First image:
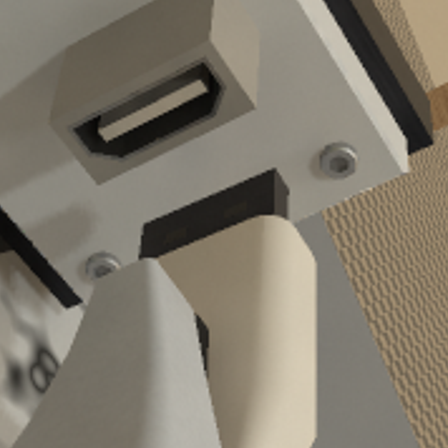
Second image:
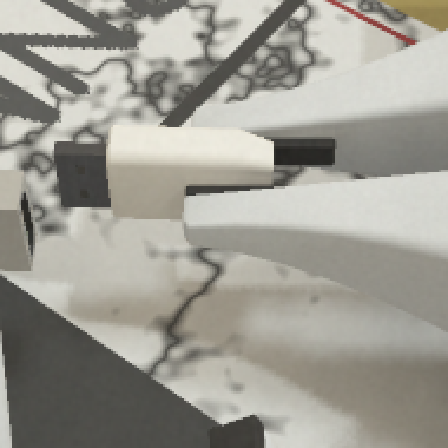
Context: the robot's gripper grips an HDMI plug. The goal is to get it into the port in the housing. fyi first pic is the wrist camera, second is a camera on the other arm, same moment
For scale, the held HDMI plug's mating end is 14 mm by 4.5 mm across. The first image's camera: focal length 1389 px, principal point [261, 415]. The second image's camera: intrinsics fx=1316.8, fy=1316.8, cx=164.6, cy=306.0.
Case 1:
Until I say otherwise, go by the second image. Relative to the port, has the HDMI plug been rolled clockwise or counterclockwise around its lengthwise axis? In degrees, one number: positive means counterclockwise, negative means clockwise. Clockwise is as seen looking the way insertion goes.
-2.0
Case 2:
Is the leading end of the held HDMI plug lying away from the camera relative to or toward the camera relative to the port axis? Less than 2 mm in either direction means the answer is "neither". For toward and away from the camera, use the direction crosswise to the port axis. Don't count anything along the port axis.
Away
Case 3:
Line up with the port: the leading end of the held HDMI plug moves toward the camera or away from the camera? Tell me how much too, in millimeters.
Toward, 4.5 mm
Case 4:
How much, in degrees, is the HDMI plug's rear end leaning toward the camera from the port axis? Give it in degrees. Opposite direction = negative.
0.0
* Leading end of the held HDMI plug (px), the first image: [220, 212]
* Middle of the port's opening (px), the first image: [151, 115]
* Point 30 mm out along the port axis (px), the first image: [119, 332]
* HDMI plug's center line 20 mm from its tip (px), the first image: [208, 356]
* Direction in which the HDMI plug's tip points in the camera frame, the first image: [0.03, -0.71, 0.71]
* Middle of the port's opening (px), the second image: [27, 222]
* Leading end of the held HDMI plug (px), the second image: [58, 171]
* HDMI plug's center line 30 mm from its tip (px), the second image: [235, 176]
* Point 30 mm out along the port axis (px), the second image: [206, 228]
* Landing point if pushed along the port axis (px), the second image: [33, 170]
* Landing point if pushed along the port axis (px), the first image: [222, 185]
